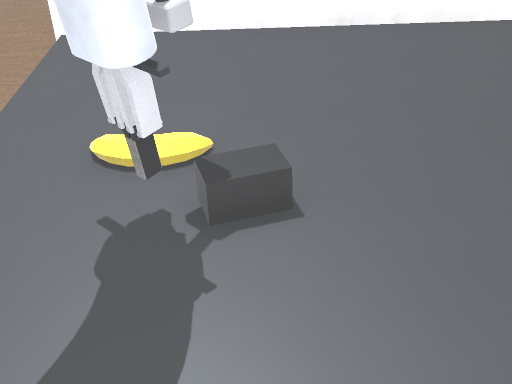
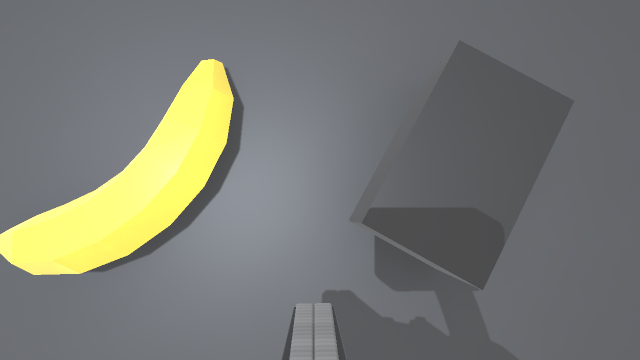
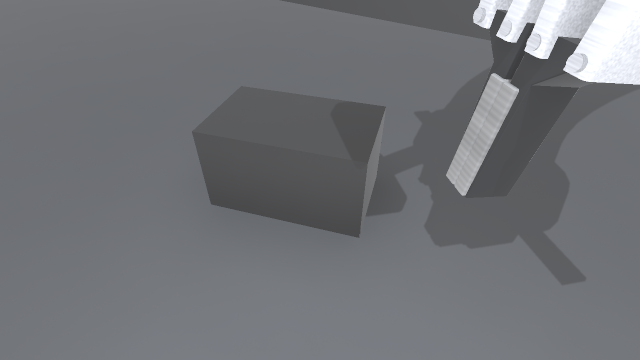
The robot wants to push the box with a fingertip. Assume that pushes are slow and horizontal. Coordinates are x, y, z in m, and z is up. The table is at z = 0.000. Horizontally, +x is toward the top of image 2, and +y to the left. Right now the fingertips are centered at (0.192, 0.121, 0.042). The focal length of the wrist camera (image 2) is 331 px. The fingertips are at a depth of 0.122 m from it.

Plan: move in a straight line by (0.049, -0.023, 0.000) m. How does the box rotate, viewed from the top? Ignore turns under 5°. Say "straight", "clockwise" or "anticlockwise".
clockwise

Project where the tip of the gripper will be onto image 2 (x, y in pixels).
(375, 198)

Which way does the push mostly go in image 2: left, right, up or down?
up

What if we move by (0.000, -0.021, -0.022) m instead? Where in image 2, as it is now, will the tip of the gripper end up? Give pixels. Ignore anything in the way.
(361, 313)

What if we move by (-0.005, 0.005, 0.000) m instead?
(299, 346)

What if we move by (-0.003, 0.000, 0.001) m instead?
(313, 340)

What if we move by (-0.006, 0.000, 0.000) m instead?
(313, 349)

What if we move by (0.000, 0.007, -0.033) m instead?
(299, 306)
